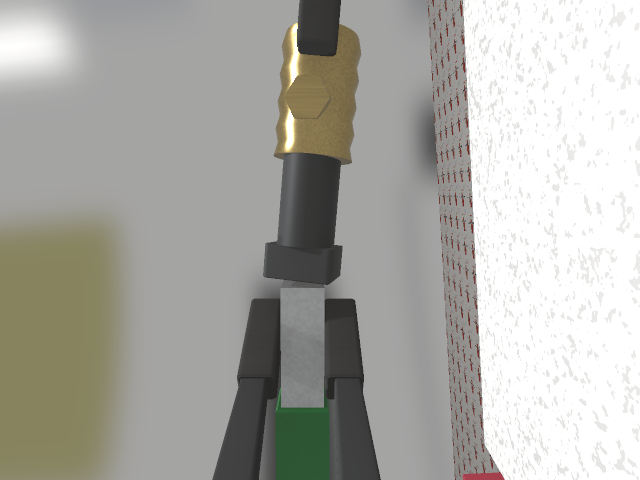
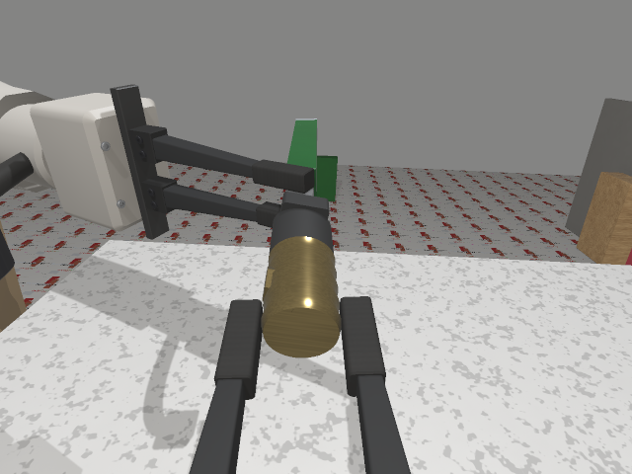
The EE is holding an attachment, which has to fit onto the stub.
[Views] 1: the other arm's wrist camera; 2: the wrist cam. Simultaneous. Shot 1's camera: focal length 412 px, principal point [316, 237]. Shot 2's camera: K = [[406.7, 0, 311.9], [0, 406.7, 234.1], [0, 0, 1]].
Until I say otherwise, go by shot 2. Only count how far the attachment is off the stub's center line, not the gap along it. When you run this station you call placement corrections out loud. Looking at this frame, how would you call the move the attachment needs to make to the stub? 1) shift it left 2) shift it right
1
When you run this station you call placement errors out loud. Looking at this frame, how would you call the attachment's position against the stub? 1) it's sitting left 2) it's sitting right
2
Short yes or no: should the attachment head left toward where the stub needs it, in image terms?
Yes
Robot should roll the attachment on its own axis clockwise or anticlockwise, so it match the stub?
anticlockwise
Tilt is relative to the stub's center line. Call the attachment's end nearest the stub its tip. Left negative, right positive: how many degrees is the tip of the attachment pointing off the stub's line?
-2.0°
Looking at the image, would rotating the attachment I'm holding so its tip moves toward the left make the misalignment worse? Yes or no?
Yes
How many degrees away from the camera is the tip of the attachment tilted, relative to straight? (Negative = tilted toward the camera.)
-4.5°
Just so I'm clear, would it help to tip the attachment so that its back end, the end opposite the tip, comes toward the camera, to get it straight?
Yes
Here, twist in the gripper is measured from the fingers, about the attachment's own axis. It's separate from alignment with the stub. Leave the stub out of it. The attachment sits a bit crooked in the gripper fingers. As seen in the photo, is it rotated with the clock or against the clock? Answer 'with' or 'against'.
with
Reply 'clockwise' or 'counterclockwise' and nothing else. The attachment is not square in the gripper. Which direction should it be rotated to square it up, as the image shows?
counterclockwise
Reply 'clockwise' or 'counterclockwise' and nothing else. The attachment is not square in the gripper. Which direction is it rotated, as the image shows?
clockwise
